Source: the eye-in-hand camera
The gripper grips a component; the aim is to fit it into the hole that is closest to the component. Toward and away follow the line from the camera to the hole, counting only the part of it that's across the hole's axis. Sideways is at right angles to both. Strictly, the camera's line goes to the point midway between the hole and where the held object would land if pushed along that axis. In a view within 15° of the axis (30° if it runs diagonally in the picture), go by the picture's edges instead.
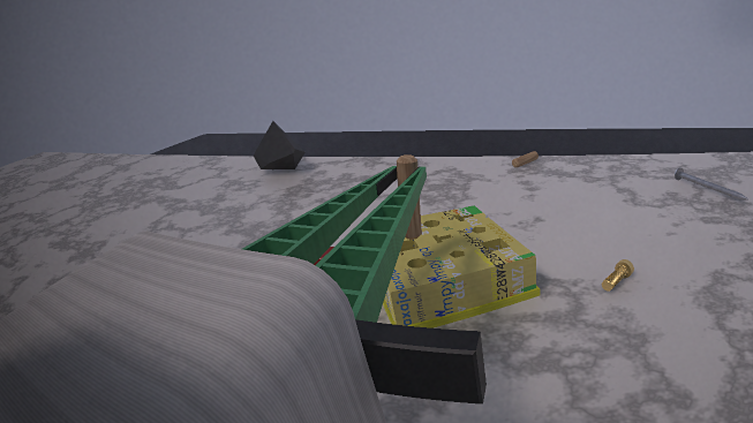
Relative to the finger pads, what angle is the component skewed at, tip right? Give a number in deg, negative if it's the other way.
-2.1
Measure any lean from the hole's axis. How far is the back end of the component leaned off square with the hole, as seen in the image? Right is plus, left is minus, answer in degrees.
2.1°
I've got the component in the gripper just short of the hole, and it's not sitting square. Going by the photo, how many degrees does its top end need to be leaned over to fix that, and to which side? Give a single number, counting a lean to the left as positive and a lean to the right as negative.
2.1°
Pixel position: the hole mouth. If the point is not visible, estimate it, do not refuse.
[417, 263]
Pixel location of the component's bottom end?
[412, 236]
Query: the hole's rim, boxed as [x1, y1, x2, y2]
[407, 258, 426, 268]
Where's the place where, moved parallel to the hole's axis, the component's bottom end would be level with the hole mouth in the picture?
[416, 264]
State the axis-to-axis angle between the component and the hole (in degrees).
2.2°
